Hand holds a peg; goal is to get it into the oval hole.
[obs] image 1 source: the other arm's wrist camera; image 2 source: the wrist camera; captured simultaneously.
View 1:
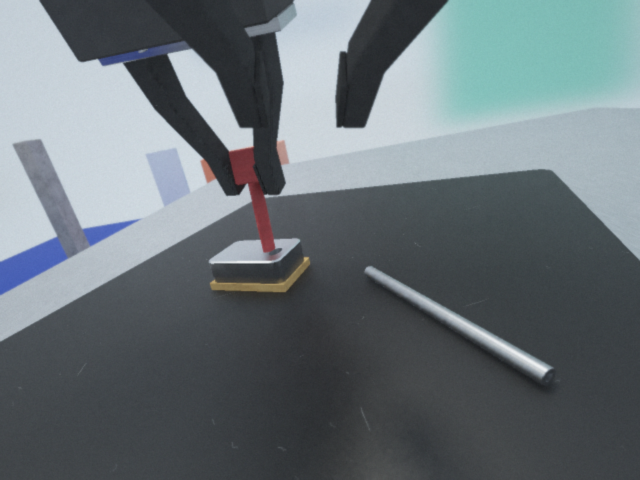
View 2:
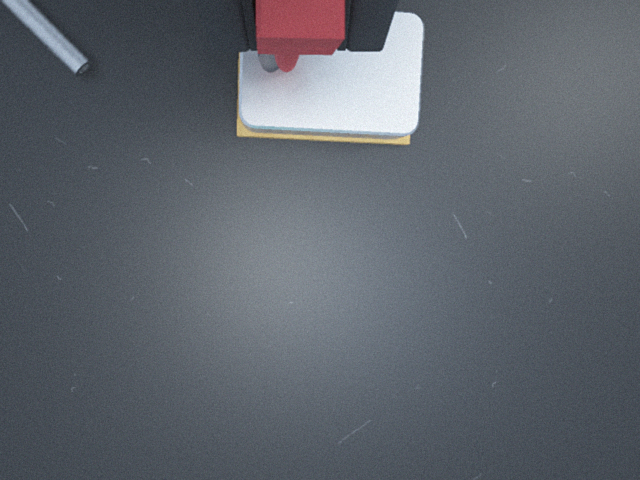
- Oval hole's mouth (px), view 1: (275, 251)
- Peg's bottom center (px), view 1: (269, 249)
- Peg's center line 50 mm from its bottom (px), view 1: (254, 181)
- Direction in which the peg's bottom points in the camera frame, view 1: [0.16, 0.94, 0.30]
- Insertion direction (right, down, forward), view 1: [0.19, 0.91, 0.36]
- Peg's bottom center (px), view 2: (286, 52)
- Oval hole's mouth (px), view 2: (270, 52)
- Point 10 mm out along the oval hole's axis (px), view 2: (271, 44)
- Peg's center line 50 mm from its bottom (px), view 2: (294, 16)
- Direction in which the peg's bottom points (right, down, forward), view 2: [-0.10, -0.16, 0.98]
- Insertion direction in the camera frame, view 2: [-0.10, -0.10, 0.99]
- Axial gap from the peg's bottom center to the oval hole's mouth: 1.6 mm
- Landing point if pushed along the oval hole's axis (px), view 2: (286, 53)
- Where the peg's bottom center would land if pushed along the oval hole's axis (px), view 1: (269, 251)

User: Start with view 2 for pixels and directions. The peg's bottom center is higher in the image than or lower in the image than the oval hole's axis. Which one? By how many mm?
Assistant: Lower, 0.3 mm

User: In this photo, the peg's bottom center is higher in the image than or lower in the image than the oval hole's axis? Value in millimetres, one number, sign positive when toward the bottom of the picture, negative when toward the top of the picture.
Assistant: 0.3

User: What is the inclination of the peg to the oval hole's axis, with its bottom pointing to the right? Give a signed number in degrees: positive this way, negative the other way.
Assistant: 0.2

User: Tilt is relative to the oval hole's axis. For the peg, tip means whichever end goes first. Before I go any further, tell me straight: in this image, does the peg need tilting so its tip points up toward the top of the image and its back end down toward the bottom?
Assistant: No

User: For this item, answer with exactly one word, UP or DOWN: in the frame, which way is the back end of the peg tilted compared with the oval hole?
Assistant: DOWN
